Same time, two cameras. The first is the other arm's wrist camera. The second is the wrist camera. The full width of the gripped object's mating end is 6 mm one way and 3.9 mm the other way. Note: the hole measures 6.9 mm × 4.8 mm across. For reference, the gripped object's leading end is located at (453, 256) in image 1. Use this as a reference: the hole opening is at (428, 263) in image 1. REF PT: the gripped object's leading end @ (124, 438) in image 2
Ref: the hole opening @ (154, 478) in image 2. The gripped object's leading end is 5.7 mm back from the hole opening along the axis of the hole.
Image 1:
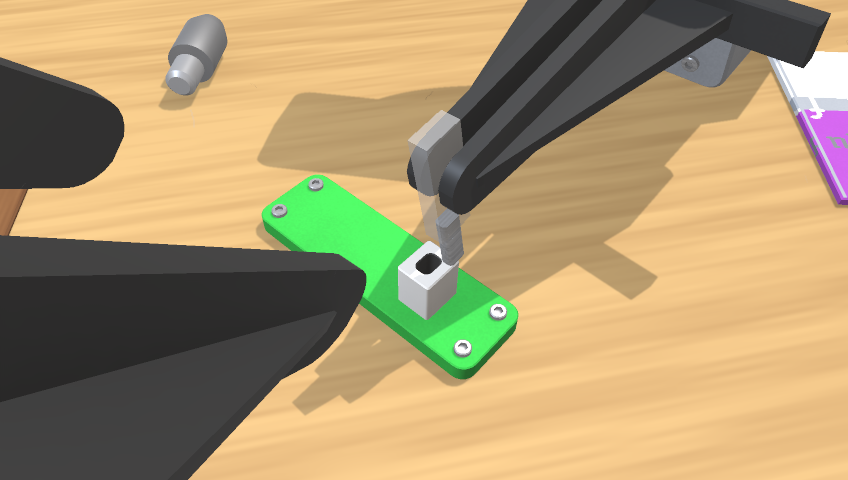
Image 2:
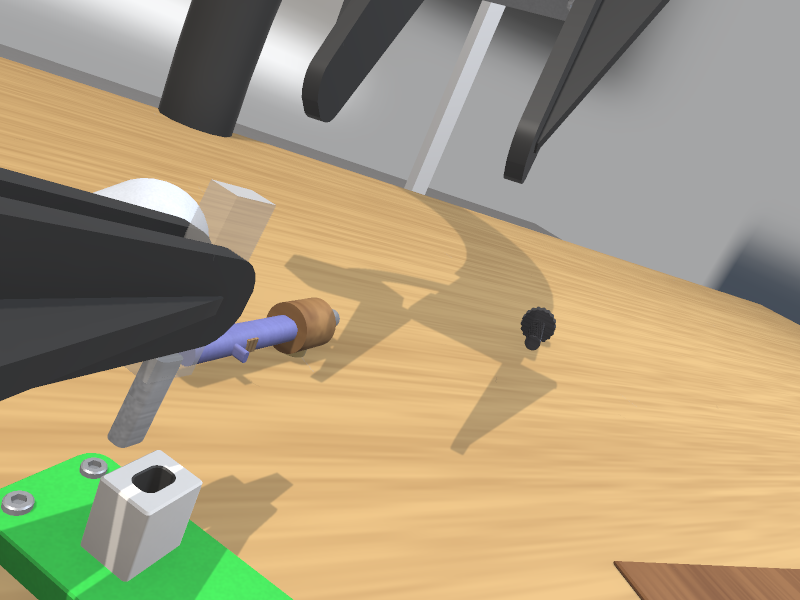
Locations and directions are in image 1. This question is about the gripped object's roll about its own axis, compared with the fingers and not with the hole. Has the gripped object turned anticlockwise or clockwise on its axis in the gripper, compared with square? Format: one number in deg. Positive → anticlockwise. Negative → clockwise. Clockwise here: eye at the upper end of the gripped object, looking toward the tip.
0
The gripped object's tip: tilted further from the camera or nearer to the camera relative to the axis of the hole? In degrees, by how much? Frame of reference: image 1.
further, 5°
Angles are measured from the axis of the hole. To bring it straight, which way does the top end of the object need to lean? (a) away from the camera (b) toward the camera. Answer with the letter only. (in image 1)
a
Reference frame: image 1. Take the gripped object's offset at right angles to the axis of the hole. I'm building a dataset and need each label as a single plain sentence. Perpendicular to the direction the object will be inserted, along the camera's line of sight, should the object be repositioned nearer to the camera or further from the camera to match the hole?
It should be repositioned further from the camera.
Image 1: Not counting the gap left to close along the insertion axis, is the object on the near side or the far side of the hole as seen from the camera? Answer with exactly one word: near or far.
near
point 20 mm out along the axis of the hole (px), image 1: (430, 214)
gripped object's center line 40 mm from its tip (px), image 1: (437, 152)
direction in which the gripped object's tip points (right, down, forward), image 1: [0.13, 0.59, 0.80]
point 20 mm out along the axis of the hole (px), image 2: (186, 382)
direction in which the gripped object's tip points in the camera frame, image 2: [-0.48, 0.86, 0.19]
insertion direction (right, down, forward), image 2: [-0.38, 0.87, 0.30]
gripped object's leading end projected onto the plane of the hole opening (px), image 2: (116, 465)
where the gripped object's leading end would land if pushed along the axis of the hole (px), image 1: (452, 269)
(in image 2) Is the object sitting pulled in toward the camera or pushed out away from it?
Pushed out away from the camera, 1.4 mm.
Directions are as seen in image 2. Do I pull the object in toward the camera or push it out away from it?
Pull it in toward the camera, 1.4 mm.
